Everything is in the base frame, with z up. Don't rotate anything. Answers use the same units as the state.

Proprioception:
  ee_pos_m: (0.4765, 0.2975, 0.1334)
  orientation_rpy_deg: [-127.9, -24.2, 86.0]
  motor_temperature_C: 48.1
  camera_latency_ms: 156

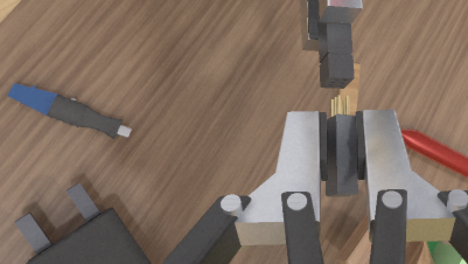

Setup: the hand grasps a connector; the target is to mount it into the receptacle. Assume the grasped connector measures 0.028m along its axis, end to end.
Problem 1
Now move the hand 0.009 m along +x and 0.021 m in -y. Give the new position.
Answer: (0.4855, 0.2765, 0.1334)
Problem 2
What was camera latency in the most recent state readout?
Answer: 156 ms
